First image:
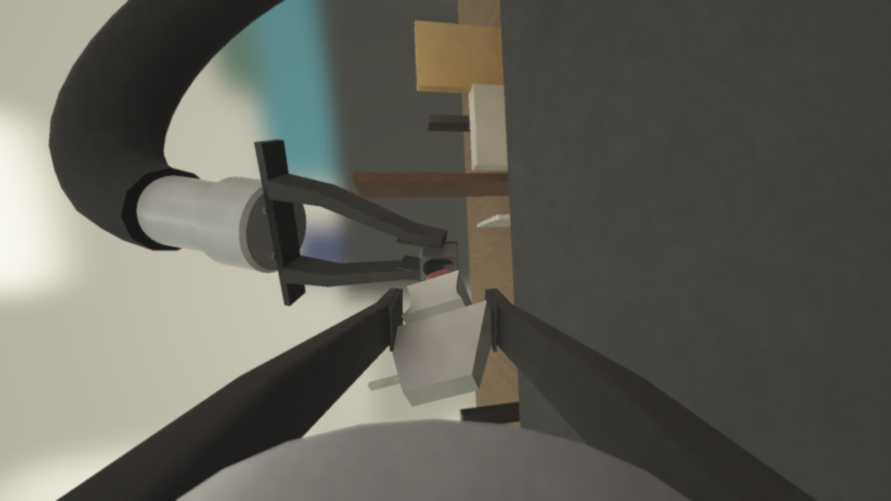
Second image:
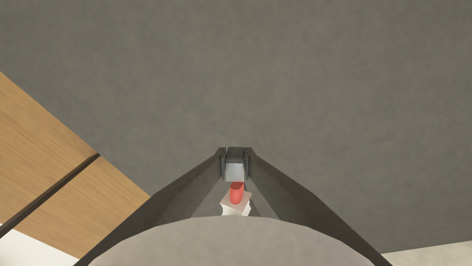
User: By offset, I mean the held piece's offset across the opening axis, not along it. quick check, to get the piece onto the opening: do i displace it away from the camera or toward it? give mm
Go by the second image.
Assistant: toward the camera, 1 mm

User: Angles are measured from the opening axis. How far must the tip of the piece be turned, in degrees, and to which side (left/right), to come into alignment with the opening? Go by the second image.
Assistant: 2 degrees, left

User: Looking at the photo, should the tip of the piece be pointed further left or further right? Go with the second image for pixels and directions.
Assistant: It should be pointed further left.

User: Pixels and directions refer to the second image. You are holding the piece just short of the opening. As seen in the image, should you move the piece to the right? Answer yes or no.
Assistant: No

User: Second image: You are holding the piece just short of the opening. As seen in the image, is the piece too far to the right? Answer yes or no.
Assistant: Yes
